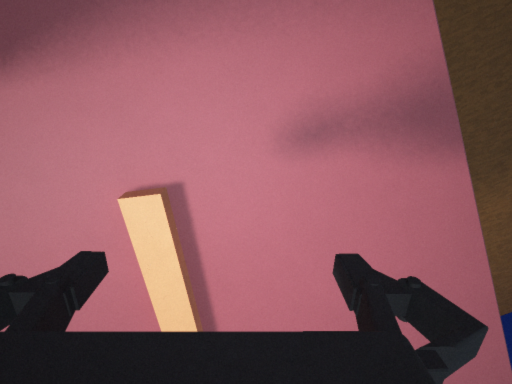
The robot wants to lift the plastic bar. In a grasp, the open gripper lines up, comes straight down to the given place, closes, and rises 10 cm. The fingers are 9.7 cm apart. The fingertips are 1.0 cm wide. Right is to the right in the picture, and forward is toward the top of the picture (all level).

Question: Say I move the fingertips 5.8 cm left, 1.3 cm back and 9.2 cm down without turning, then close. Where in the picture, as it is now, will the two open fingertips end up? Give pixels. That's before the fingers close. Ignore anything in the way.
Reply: (92, 203) and (221, 205)

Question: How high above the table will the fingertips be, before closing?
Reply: 0.5 cm

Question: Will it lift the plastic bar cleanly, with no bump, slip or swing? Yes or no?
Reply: Yes

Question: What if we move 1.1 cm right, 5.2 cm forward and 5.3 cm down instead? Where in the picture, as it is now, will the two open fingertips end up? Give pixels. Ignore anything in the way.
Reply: (157, 121) and (335, 126)

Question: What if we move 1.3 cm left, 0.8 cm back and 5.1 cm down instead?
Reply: (129, 223) and (287, 225)

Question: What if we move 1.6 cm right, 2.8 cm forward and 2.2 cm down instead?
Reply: (152, 182) and (358, 186)

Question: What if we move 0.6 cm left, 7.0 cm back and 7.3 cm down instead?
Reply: (164, 280) and (289, 281)

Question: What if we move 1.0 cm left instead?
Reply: (83, 261) and (311, 263)

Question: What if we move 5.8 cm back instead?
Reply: (130, 358) and (321, 358)

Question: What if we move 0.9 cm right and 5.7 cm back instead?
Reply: (147, 356) and (338, 356)
